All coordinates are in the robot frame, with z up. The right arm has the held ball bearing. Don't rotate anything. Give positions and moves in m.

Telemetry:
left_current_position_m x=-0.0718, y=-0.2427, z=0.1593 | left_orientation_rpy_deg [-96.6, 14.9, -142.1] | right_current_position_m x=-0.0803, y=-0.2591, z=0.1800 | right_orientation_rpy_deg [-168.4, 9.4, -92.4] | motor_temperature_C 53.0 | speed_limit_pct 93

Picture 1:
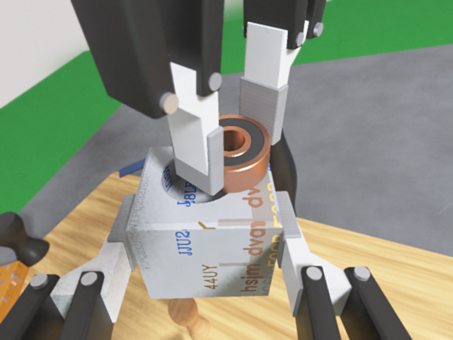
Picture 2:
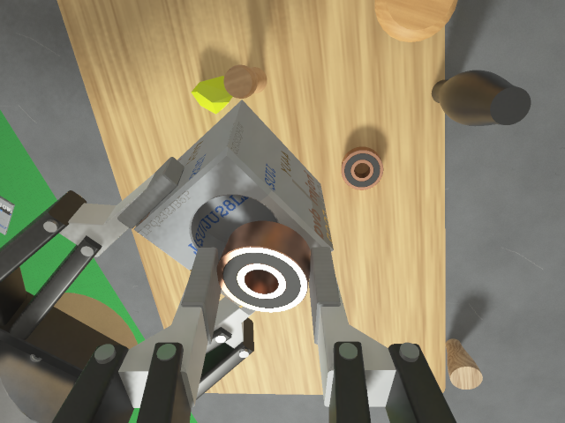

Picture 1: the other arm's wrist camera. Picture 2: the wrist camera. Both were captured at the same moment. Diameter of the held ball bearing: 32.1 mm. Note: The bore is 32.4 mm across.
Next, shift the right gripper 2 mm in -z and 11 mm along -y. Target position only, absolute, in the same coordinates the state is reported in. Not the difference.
x=-0.0803, y=-0.2701, z=0.1780
